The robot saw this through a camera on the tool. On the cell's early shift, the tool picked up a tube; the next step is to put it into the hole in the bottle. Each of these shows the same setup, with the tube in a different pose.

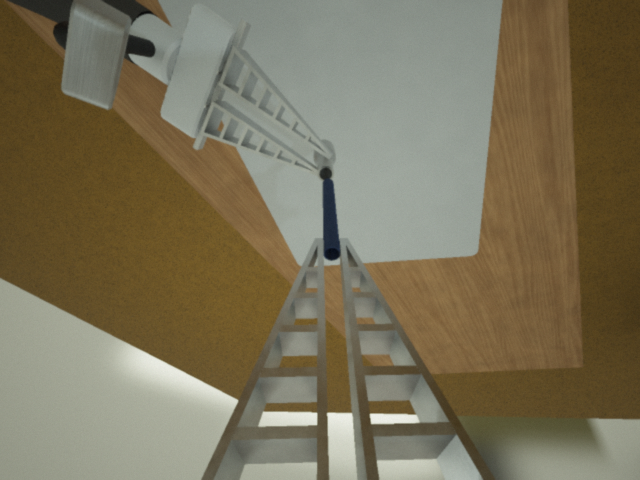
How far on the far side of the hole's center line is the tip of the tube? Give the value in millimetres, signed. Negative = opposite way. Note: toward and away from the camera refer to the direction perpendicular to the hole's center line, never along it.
0.6
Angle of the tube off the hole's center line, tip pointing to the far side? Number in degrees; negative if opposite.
-2
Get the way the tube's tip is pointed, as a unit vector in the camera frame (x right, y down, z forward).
[-0.02, -0.55, 0.83]

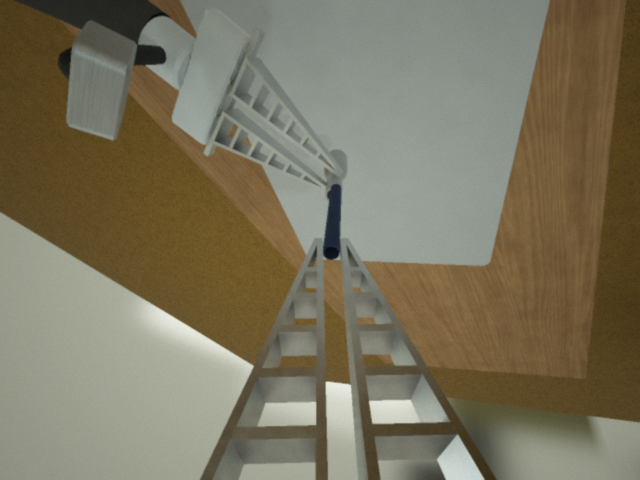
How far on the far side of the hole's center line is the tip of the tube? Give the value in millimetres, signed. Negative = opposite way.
-10.4
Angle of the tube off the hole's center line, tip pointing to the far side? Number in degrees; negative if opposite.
6
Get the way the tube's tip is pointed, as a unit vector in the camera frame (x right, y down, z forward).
[0.06, -0.50, 0.86]

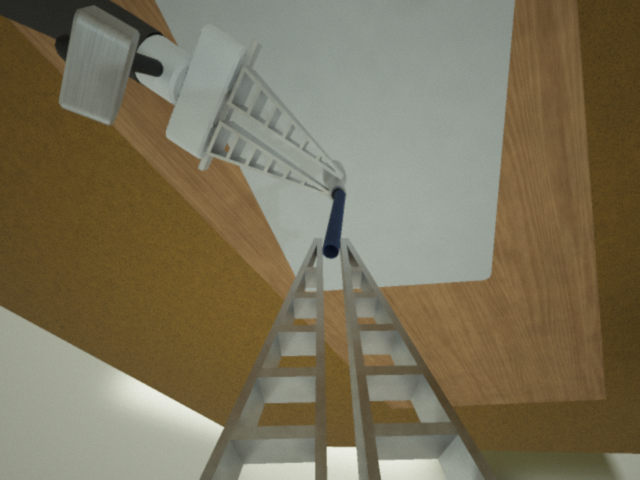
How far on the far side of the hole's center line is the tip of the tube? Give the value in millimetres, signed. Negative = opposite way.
0.5
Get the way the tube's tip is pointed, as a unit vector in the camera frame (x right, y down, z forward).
[0.10, -0.45, 0.89]

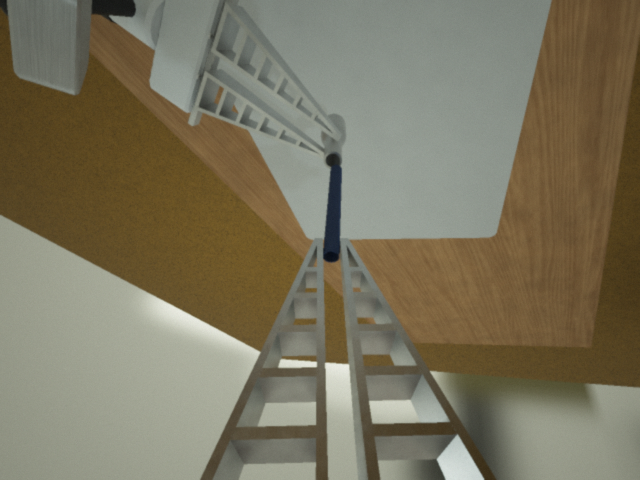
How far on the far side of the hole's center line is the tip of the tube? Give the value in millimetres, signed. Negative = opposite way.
6.2
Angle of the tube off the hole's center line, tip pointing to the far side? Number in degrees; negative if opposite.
-3
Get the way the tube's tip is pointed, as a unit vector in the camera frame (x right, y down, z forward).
[0.05, -0.67, 0.74]
